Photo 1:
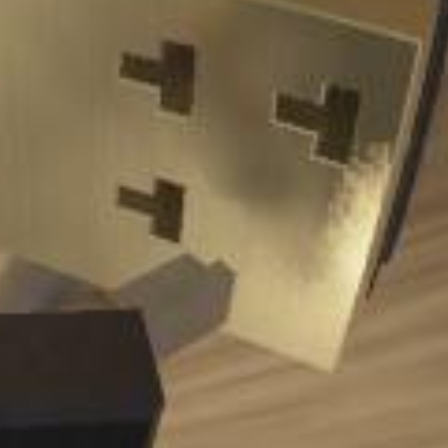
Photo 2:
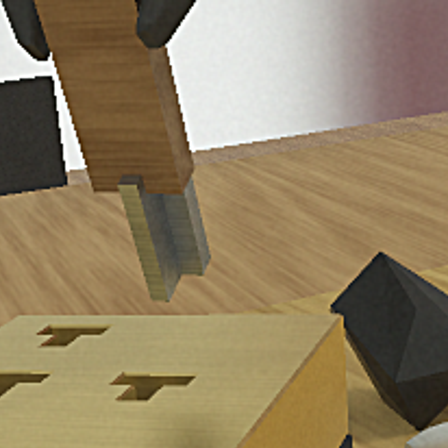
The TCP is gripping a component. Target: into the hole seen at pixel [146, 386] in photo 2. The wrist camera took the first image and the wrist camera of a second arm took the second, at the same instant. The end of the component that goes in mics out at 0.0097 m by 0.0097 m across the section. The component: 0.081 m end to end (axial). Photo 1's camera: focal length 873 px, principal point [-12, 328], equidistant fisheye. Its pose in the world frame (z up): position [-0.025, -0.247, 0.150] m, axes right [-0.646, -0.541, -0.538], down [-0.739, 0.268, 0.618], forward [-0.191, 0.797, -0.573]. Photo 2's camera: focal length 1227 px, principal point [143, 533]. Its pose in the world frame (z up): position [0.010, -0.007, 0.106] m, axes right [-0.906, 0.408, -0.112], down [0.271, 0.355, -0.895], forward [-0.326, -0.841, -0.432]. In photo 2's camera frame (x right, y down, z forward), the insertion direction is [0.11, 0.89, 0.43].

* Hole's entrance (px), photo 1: [147, 206]
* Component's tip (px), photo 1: [209, 277]
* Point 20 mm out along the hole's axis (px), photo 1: [87, 282]
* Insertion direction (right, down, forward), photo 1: [0.54, -0.62, 0.57]
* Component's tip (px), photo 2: [171, 280]
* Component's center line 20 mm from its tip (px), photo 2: [140, 166]
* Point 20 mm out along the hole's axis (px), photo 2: [129, 245]
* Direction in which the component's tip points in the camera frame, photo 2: [0.22, 0.61, 0.76]
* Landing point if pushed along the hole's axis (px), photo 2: [178, 352]
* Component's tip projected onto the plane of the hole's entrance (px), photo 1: [237, 233]

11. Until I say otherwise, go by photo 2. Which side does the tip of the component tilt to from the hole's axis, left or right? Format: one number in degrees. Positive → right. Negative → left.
+8

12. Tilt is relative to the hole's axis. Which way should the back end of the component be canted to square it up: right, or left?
It should be canted right.

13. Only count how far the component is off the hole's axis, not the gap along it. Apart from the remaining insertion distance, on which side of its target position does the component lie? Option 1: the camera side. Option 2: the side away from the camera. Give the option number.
2

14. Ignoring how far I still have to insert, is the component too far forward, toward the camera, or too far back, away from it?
It's too far back.

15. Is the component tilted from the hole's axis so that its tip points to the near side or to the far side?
Far side
